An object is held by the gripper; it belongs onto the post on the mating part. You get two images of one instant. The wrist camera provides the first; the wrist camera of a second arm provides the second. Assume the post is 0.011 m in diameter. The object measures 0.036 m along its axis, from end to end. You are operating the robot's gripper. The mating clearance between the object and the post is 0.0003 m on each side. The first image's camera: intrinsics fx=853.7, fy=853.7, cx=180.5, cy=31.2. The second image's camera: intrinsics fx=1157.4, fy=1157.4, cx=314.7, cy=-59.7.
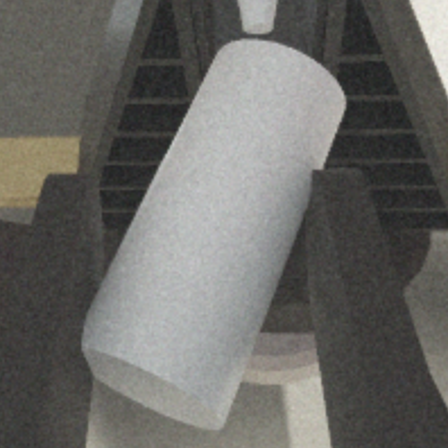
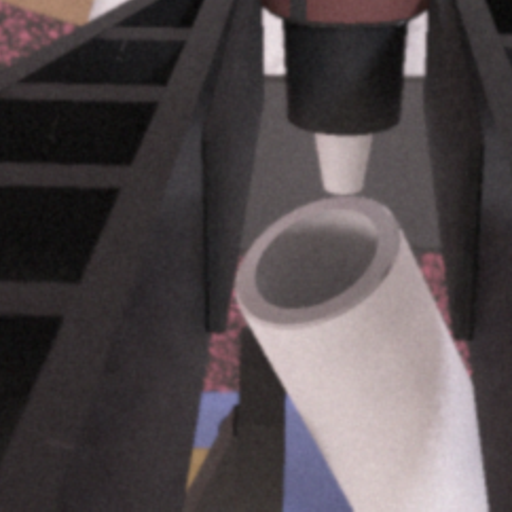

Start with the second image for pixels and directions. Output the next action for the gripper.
Tilt the object's rear end 22 deg left and 17 deg towards the camera, pivoting on its leading end. Shift the object 2.3 mm right and 1.0 mm away from the camera. Then push it straight on.
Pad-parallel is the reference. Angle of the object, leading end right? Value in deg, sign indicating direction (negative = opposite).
-24
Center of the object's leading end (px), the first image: (279, 82)
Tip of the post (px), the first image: (257, 29)
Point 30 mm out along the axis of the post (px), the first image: (261, 304)
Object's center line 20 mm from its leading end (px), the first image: (210, 238)
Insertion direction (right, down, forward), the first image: [0.02, -0.94, 0.34]
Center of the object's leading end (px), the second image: (315, 257)
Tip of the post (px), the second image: (343, 186)
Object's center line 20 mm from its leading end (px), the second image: (393, 408)
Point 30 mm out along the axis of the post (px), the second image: (339, 495)
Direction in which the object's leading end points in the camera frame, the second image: [-0.37, -0.83, -0.42]
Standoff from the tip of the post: 6.1 mm
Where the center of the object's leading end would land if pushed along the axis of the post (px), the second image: (316, 190)
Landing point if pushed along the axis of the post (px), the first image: (278, 31)
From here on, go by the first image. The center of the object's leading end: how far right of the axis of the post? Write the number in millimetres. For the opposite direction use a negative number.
+2.3
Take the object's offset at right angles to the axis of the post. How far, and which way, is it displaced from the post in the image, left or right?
2.3 mm right
